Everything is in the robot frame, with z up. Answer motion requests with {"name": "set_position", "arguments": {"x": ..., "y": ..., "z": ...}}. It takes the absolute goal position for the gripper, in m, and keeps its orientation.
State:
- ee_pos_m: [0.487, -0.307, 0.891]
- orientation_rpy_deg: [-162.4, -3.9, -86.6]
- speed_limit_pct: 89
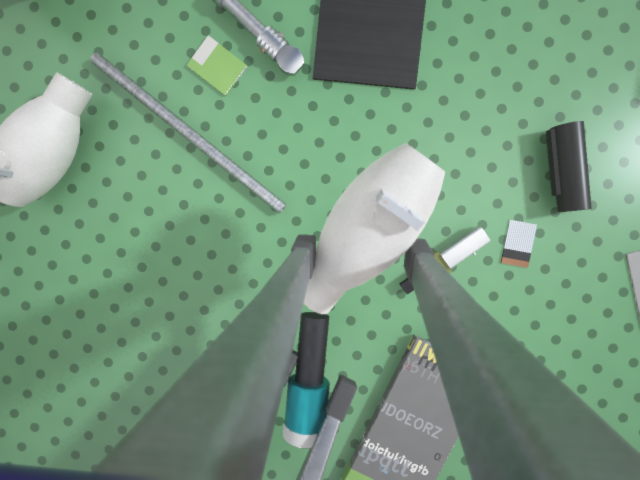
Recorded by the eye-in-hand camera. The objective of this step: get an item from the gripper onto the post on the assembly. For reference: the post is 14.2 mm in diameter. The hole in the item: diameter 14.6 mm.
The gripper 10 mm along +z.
{"name": "set_position", "arguments": {"x": 0.487, "y": -0.307, "z": 0.901}}
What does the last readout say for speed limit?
89%
